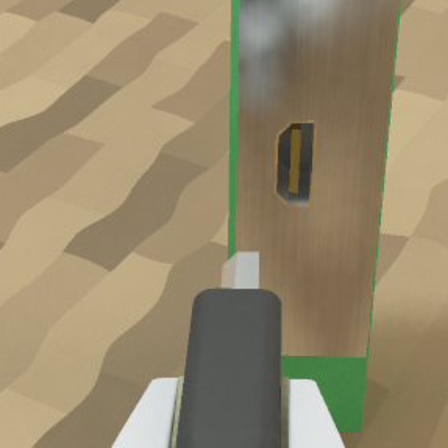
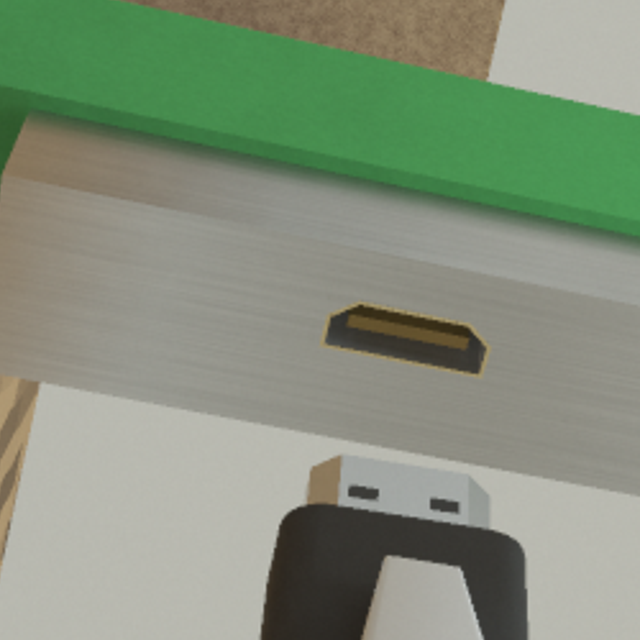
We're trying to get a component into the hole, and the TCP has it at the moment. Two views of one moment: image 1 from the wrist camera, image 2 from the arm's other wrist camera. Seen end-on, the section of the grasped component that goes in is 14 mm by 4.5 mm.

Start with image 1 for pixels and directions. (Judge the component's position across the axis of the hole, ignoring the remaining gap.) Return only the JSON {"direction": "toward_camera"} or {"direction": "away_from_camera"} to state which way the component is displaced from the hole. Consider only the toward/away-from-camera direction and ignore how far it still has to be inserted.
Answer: {"direction": "away_from_camera"}
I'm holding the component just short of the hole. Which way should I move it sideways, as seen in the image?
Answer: Right.
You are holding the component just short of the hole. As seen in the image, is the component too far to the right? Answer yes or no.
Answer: No
